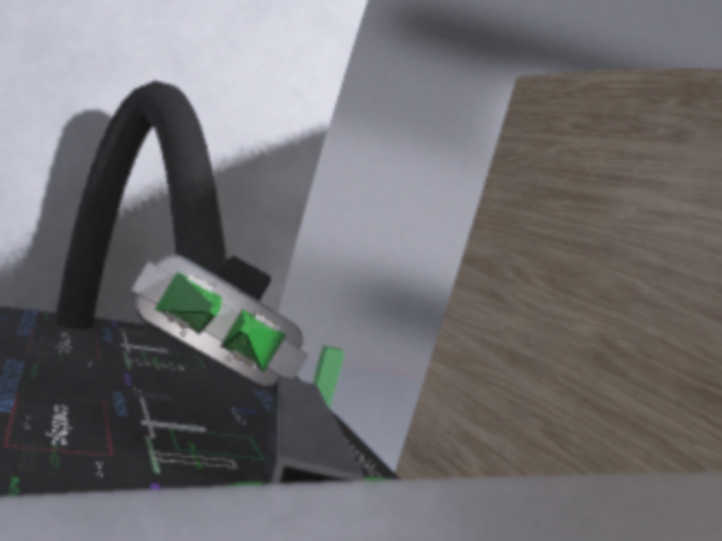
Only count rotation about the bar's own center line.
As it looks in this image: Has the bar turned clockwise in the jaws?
Yes
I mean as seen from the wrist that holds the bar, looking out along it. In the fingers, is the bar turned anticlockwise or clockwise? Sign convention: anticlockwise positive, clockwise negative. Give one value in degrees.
-15.9
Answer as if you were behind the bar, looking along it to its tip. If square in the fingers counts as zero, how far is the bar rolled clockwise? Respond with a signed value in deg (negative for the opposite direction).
15.9
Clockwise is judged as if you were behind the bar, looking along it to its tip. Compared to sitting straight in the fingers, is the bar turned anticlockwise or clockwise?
Clockwise
